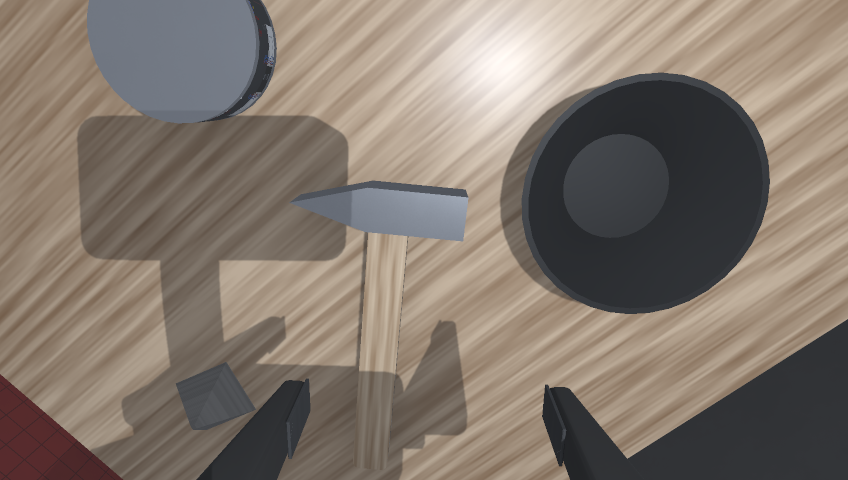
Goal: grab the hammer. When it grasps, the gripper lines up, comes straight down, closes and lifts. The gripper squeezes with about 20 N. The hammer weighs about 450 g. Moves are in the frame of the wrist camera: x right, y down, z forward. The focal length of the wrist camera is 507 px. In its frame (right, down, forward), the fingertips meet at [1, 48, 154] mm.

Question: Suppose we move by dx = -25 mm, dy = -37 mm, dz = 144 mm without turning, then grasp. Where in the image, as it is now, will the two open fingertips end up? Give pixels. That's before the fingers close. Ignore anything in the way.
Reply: [322, 257] and [443, 260]

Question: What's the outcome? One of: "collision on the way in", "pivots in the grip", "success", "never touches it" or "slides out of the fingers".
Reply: never touches it
